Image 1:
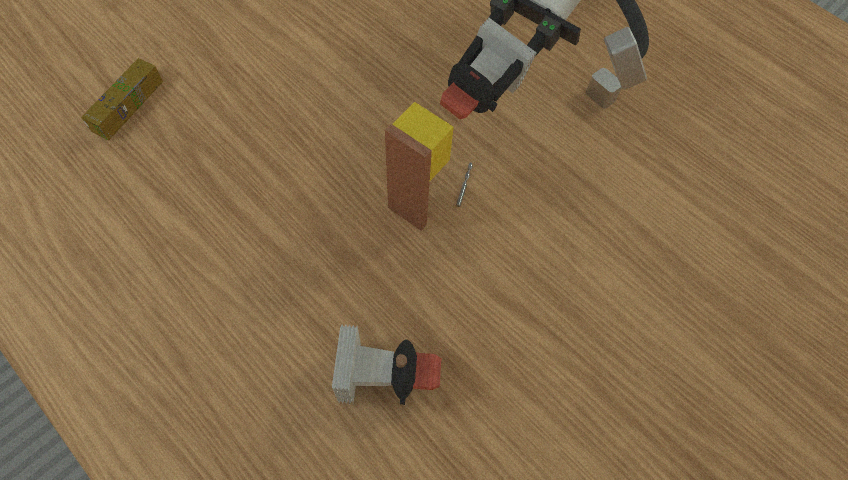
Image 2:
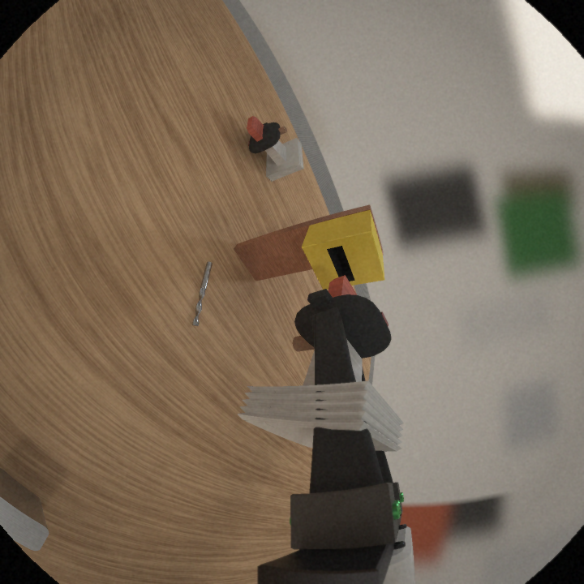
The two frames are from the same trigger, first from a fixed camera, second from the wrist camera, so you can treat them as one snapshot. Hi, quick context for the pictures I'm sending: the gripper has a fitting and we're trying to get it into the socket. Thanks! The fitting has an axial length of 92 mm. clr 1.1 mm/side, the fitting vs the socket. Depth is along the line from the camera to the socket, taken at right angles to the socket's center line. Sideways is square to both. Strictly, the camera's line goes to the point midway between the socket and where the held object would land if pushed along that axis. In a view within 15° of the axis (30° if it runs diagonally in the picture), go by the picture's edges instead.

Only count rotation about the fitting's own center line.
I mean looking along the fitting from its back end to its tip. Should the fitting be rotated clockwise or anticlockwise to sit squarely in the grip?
Clockwise
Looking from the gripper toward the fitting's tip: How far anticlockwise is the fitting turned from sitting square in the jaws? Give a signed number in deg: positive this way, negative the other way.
+9
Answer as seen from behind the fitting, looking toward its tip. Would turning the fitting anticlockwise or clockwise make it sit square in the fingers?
Clockwise
